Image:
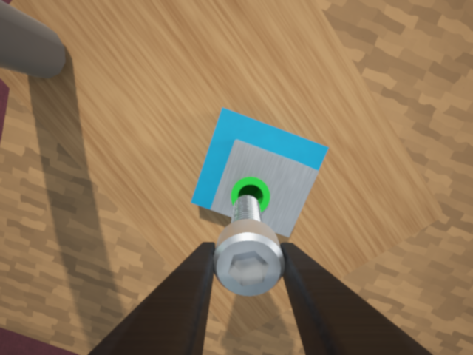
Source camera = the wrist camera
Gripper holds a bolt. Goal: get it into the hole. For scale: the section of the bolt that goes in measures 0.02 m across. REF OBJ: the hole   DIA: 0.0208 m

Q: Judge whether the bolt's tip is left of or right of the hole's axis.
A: left
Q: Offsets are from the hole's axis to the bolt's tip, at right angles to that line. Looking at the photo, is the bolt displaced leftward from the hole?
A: Yes
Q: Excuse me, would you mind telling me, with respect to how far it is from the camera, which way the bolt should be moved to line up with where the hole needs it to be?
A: Nearer the camera
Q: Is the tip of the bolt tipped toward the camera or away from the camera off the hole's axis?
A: toward
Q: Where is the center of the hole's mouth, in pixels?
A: (250, 196)
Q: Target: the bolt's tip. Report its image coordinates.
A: (246, 206)
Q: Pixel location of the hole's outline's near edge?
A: (249, 184)
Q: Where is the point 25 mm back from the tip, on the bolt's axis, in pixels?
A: (246, 221)
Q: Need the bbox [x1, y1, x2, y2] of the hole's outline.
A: [237, 184, 263, 209]
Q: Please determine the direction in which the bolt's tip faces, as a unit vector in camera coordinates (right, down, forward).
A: [0.04, -0.23, 0.97]
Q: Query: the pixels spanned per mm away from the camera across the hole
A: 1.2
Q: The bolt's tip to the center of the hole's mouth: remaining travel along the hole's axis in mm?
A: Unclear at this size: roughly 0 to 13 mm. A closer look would settle it.
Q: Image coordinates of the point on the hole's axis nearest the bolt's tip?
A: (251, 200)
